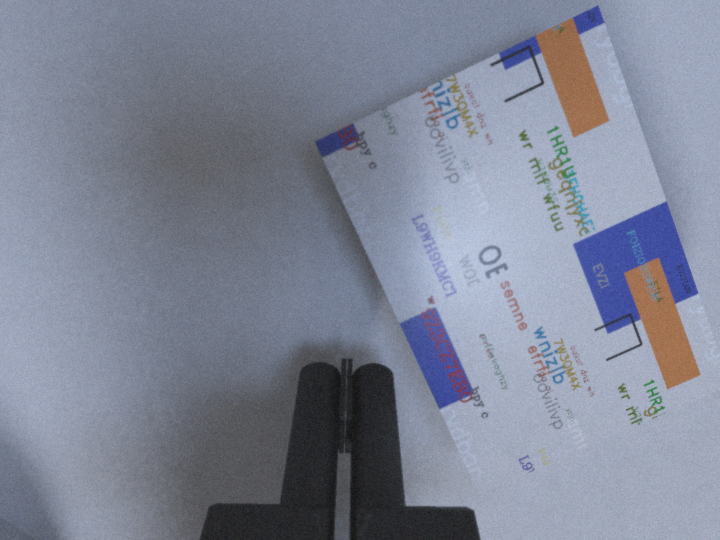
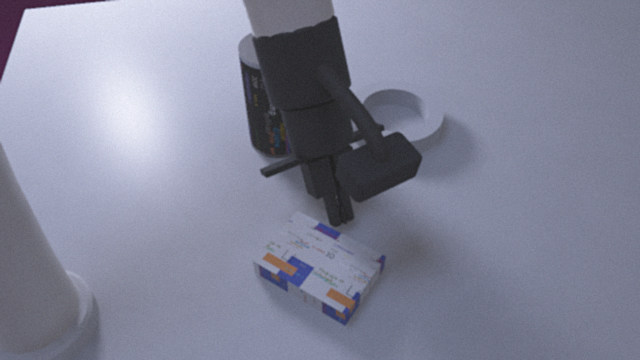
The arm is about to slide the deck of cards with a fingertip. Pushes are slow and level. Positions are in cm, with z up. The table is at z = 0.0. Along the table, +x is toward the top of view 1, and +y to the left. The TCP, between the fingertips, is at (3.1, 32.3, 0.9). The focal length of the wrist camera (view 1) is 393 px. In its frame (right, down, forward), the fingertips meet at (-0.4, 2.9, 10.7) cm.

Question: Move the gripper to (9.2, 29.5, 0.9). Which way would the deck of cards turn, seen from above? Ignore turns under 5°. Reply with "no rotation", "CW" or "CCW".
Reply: CW
